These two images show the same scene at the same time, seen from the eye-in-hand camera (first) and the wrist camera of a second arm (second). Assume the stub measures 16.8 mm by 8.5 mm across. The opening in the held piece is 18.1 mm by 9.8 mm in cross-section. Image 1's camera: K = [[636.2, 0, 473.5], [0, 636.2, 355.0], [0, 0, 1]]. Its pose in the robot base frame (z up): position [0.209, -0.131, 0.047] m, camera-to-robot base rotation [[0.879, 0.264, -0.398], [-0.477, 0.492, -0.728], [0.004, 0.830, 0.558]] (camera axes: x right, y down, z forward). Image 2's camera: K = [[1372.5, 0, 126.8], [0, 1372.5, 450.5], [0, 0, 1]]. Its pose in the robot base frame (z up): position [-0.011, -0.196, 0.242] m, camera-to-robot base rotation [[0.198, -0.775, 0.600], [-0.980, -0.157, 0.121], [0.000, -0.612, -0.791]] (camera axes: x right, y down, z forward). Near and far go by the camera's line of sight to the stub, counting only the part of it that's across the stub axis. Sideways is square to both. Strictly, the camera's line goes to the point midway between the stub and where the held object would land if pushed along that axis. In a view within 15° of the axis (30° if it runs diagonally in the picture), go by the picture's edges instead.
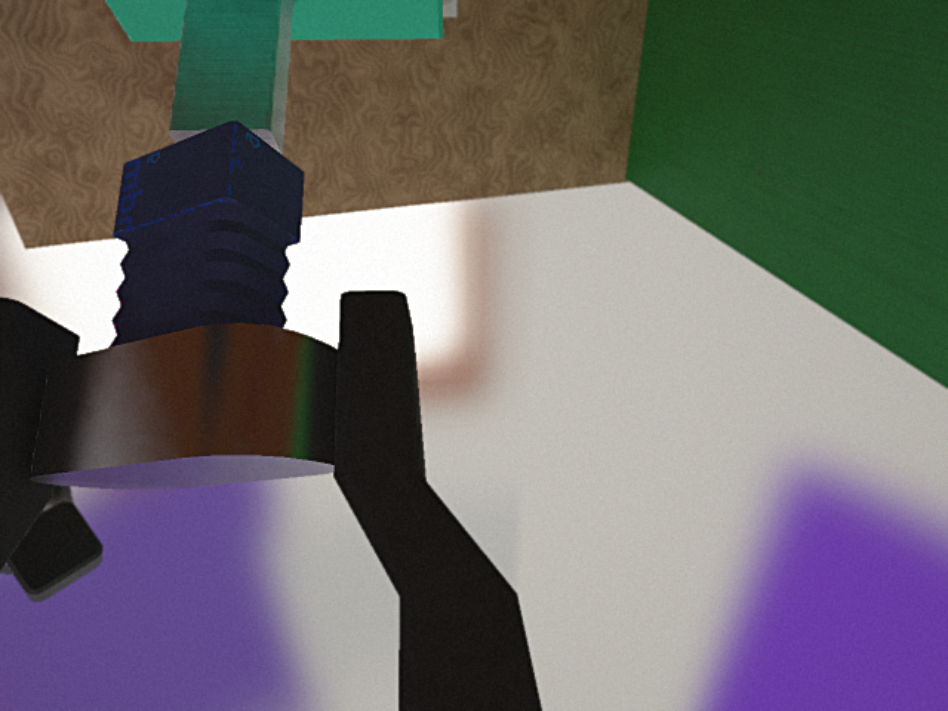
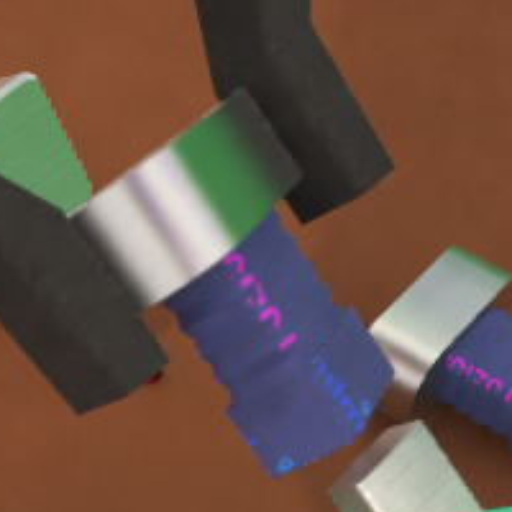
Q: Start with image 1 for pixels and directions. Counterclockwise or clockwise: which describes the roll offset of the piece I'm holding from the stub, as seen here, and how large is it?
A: Counterclockwise, 26°.
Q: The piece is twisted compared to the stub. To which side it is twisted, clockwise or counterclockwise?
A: Counterclockwise
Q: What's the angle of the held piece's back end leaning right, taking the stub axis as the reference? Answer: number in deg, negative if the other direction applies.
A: 0
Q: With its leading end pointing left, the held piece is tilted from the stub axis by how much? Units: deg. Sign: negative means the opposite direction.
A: 0
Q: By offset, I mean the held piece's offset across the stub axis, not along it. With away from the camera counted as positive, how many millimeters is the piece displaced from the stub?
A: -3.1 mm
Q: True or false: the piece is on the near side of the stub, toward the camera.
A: True
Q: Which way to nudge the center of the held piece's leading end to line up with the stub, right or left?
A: right
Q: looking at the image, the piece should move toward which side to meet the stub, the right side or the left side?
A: the right side
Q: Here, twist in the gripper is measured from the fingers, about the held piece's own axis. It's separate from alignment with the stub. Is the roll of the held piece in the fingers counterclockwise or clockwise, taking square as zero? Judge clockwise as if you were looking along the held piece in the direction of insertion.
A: counterclockwise
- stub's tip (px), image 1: (227, 145)
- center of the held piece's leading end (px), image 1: (215, 168)
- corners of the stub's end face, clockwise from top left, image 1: (166, 130), (269, 129), (283, 159), (187, 161)
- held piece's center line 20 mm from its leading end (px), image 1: (204, 282)
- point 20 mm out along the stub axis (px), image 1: (216, 252)
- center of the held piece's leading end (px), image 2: (336, 424)
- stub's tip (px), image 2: (374, 455)
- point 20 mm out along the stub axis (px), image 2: (300, 348)
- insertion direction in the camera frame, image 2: [0.58, 0.79, 0.18]
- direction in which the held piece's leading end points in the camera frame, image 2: [0.58, 0.80, 0.18]
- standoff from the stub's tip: 6.6 mm
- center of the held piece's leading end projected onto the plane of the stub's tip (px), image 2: (360, 459)
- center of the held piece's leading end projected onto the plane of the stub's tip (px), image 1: (219, 133)
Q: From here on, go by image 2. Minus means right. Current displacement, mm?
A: 2.0 mm
